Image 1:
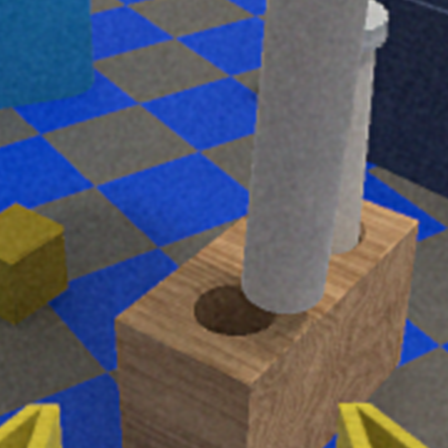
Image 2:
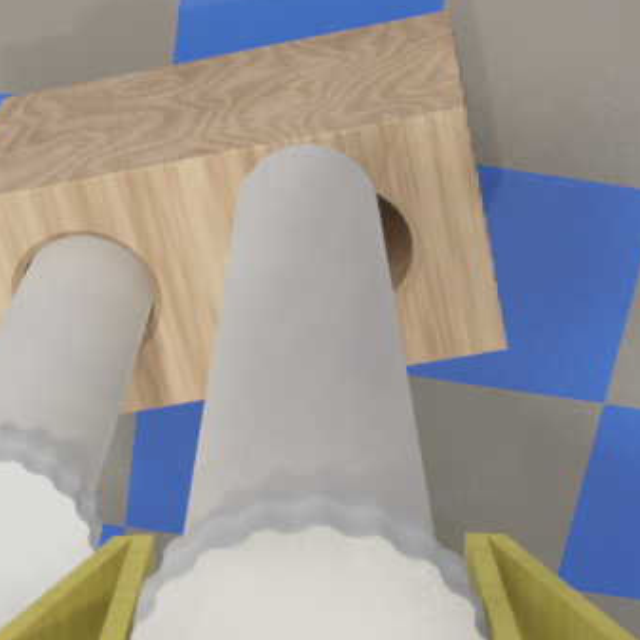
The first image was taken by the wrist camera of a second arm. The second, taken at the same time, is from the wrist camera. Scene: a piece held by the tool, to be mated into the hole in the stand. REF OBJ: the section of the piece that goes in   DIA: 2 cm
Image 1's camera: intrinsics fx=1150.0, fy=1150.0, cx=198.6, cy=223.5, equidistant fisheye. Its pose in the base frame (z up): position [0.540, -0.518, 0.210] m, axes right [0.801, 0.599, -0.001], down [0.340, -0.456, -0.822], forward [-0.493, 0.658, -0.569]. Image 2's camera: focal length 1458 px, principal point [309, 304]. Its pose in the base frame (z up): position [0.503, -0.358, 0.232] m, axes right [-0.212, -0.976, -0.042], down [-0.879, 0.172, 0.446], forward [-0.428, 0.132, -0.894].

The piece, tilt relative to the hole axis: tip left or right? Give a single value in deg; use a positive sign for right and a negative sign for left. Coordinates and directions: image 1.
-3

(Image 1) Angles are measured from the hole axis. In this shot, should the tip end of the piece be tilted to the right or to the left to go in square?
It should be tilted to the right.

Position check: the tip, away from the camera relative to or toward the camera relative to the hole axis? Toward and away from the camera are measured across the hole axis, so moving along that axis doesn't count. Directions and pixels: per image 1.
toward

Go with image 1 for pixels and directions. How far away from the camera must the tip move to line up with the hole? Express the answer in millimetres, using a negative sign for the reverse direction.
4

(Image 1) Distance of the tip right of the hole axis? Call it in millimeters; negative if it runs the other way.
11

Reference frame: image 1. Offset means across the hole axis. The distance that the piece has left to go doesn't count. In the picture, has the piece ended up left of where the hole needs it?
No

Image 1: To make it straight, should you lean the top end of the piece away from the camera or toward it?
away

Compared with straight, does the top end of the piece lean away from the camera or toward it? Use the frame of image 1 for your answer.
toward

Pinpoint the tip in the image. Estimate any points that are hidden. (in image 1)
[282, 286]

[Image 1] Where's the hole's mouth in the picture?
[235, 305]

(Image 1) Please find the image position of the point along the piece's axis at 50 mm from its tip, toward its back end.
[303, 117]

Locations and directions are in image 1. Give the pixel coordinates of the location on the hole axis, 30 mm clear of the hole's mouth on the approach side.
[237, 204]

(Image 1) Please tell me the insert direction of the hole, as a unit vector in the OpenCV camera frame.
[0.00, 0.82, 0.57]

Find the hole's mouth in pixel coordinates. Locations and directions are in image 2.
[344, 253]

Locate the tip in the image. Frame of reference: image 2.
[307, 211]

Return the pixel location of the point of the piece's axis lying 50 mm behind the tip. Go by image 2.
[307, 337]

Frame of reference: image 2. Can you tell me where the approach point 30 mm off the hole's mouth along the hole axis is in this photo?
[340, 347]

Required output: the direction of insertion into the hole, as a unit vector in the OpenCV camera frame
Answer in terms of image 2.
[0.04, -0.45, 0.89]

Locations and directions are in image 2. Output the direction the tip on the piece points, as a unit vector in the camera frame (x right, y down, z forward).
[0.00, -0.34, 0.94]

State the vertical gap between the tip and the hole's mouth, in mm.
9 mm

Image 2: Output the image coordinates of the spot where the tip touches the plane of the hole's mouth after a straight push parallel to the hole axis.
[310, 186]

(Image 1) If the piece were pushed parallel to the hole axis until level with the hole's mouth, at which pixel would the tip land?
[281, 317]

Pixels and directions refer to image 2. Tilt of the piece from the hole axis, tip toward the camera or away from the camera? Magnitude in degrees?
away, 7 degrees
